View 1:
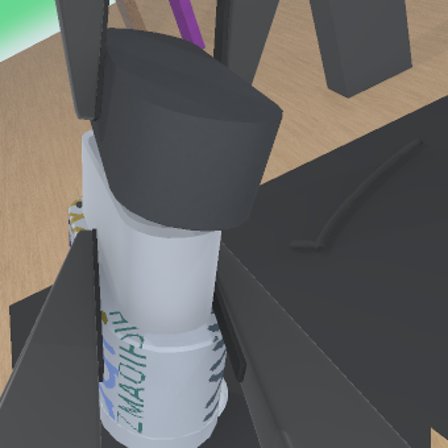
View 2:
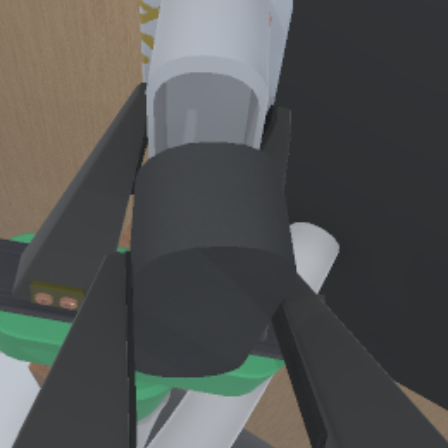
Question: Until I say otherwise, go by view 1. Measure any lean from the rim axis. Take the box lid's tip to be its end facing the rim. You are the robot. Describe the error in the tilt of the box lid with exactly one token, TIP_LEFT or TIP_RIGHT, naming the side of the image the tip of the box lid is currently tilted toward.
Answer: TIP_LEFT
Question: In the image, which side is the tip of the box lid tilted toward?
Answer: Left
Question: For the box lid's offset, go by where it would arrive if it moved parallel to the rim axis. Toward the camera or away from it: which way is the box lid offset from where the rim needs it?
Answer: Toward
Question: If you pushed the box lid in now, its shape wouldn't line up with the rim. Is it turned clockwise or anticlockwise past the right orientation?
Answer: It's turned clockwise past it.
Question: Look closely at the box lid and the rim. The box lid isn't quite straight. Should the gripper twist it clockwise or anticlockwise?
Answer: anticlockwise
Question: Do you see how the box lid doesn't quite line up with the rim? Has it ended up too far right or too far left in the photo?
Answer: It's ended up too far right.
